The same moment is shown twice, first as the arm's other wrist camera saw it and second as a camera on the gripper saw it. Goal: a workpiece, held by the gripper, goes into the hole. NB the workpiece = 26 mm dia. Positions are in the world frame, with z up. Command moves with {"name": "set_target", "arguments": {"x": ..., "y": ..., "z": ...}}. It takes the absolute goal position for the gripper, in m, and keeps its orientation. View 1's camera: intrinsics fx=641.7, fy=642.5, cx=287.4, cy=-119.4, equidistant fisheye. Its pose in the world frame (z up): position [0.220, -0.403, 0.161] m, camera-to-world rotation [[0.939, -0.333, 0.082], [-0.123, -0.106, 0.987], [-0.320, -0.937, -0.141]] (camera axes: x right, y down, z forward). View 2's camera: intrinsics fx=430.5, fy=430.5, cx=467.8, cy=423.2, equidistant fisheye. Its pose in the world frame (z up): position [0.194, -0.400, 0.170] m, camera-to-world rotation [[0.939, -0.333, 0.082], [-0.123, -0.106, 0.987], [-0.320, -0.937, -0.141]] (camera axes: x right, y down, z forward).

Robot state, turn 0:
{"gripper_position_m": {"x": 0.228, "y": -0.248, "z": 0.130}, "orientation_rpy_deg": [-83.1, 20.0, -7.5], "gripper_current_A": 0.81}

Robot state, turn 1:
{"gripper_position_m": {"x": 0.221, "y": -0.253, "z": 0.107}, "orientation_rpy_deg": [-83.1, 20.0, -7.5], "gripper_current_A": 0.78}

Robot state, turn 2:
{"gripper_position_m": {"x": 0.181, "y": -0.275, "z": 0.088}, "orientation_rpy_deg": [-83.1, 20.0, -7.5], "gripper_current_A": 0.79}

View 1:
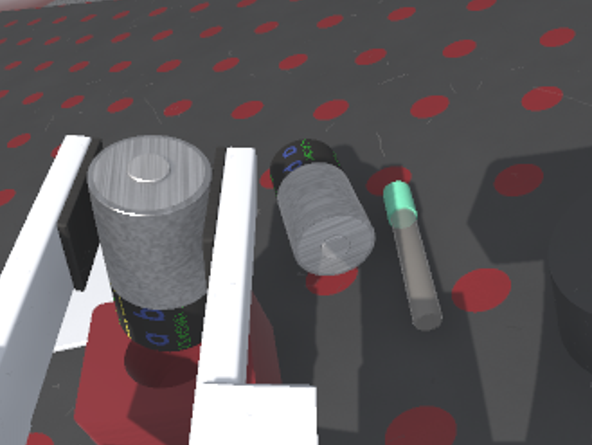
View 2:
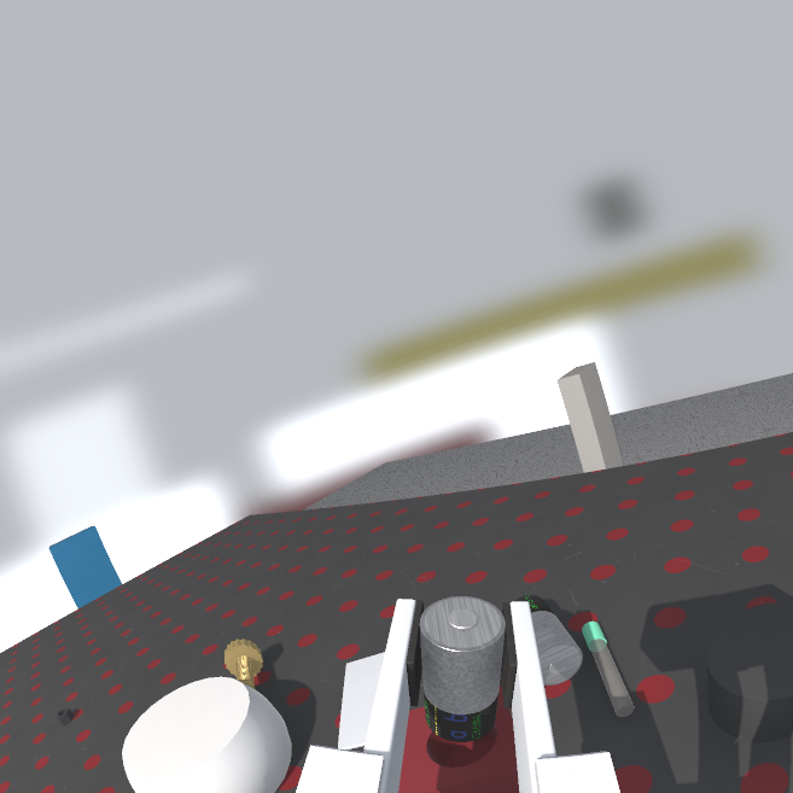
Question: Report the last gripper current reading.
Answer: 0.79 A
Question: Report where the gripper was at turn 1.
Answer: {"x": 0.221, "y": -0.253, "z": 0.107}
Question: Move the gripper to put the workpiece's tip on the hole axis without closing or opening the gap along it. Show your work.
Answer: Now at {"x": 0.181, "y": -0.275, "z": 0.088}
Move by {"x": -0.004, "y": -0.002, "z": 0.000}
x: 0.181 - 0.004 = 0.177
y: -0.275 - 0.002 = -0.277
z: 0.088 + 0.000 = 0.088
Answer: {"name": "set_target", "arguments": {"x": 0.177, "y": -0.277, "z": 0.088}}
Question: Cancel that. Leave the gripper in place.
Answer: {"name": "set_target", "arguments": {"x": 0.181, "y": -0.275, "z": 0.088}}
